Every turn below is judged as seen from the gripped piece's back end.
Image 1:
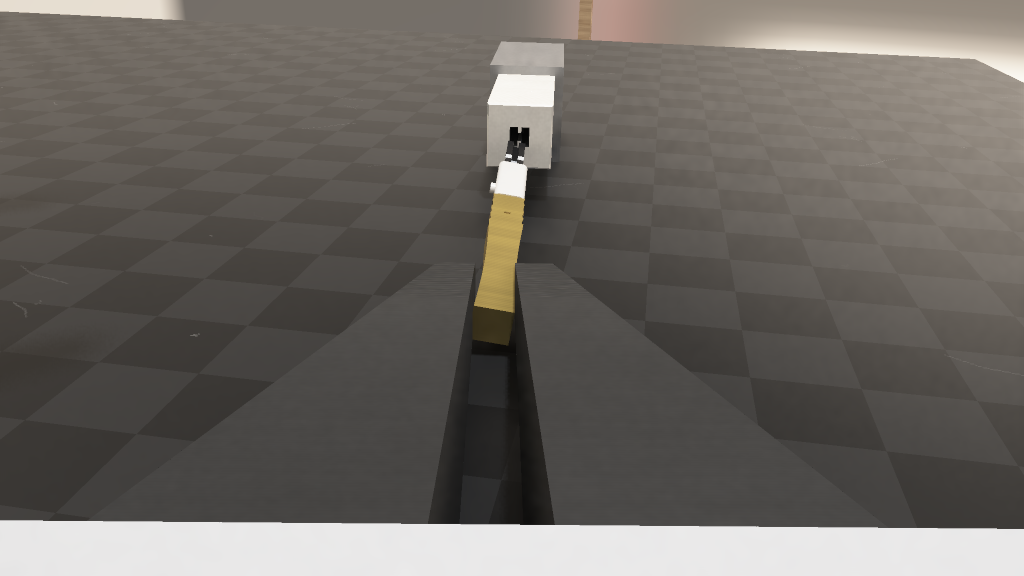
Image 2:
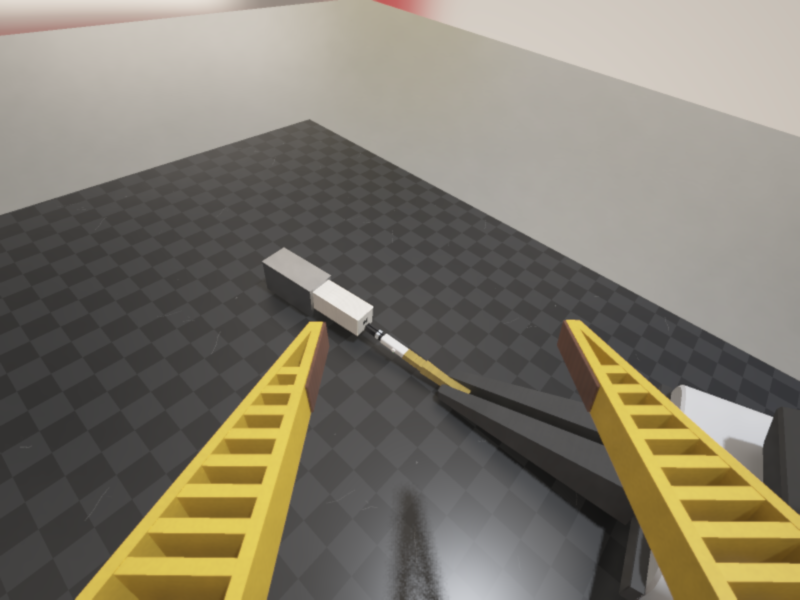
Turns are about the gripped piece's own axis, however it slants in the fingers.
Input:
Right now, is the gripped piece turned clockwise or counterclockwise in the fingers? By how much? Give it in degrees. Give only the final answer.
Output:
clockwise, 9°
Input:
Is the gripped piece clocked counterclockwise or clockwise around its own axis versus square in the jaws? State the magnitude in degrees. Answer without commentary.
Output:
clockwise, 9°
